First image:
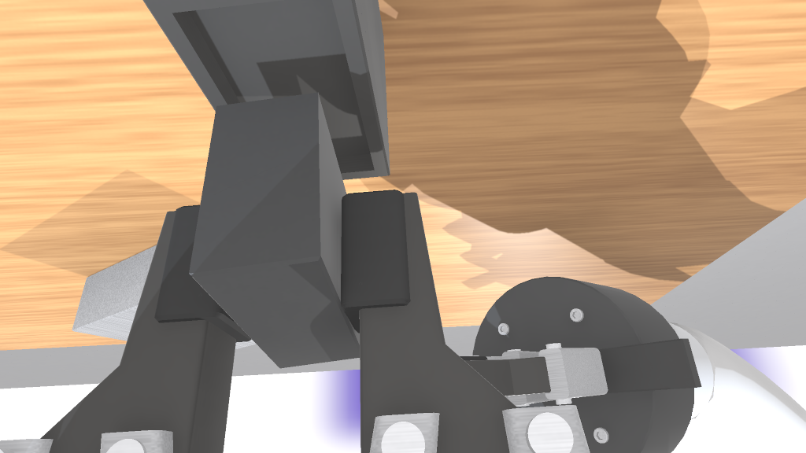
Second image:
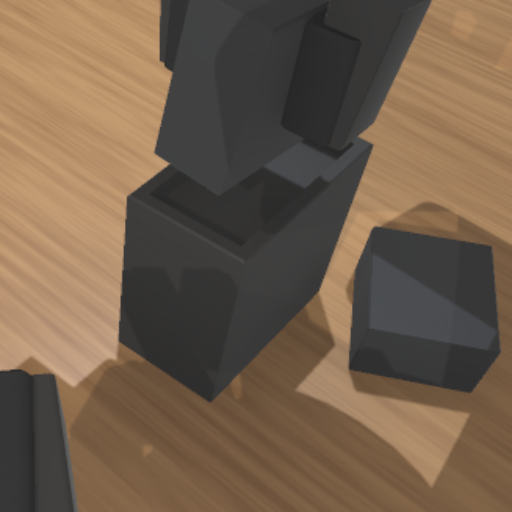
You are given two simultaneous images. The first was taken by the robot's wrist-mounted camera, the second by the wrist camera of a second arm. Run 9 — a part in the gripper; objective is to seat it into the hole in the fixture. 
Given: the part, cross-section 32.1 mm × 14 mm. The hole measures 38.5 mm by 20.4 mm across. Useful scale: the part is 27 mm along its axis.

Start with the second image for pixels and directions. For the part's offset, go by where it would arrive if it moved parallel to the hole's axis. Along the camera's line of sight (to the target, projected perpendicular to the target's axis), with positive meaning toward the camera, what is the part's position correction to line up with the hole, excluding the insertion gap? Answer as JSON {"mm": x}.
{"mm": -5.0}
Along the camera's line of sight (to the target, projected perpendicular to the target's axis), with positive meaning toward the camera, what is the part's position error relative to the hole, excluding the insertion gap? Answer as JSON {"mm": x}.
{"mm": 5.0}
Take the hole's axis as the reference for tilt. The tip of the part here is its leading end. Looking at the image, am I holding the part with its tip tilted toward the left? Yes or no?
Yes
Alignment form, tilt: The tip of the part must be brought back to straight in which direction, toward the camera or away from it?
The tip must be brought back 4° away from the camera.
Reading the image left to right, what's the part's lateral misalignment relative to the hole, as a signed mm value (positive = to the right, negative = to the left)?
-3.5 mm
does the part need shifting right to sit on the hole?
yes
